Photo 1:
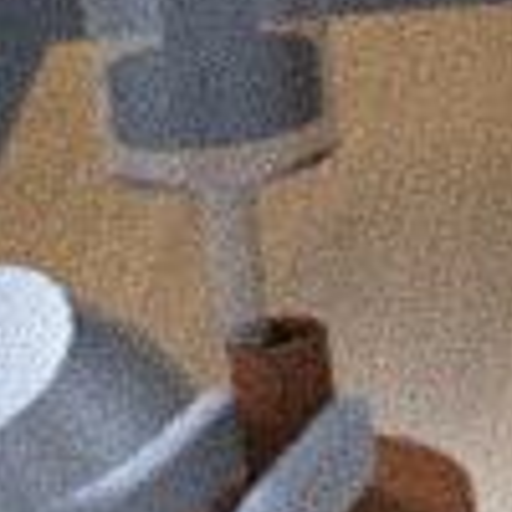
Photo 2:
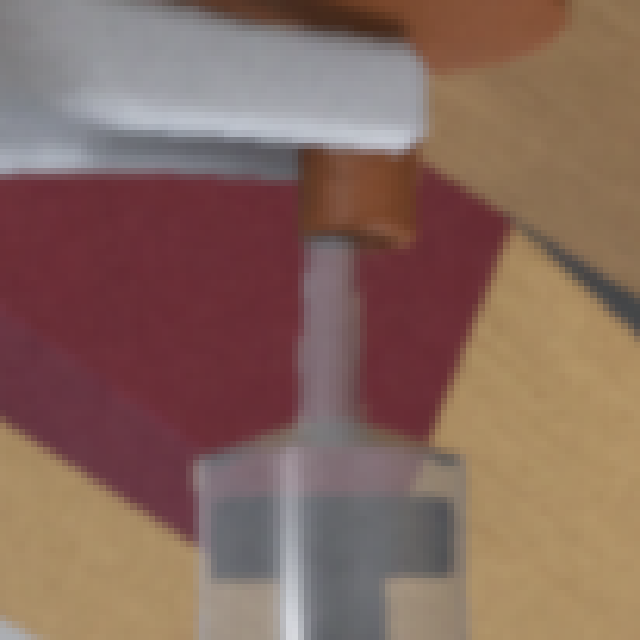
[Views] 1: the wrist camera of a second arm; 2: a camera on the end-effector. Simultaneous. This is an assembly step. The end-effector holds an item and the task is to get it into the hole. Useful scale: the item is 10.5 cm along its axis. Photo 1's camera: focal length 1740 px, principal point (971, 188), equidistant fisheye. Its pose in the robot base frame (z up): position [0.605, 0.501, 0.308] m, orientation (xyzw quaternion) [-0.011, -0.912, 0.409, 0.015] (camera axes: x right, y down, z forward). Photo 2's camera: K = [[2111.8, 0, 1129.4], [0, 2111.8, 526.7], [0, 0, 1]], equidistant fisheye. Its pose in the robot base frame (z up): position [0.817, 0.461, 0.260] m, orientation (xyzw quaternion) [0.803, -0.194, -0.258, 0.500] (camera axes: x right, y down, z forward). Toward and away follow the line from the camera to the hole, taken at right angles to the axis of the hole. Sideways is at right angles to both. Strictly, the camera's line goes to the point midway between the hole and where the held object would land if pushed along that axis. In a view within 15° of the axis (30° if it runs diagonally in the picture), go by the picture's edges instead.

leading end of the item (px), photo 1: (248, 337)
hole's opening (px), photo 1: (275, 331)
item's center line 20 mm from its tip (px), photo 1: (220, 133)
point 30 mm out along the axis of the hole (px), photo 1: (239, 24)
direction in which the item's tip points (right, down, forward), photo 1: [0.00, 0.95, 0.30]
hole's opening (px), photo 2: (357, 241)
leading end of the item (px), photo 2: (332, 242)
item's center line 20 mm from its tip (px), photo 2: (331, 487)
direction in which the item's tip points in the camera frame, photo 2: [-0.03, -1.00, 0.05]
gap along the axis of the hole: 0.0007 m
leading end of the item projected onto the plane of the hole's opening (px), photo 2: (332, 234)
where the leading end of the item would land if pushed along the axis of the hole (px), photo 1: (249, 344)
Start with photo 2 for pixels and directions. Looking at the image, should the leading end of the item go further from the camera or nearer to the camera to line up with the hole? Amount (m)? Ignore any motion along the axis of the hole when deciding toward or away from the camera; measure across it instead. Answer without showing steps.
0.0031 m further
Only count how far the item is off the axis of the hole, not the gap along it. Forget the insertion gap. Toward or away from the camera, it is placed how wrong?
Too much toward the camera
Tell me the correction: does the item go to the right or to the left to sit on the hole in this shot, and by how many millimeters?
To the right, 2.0 millimeters
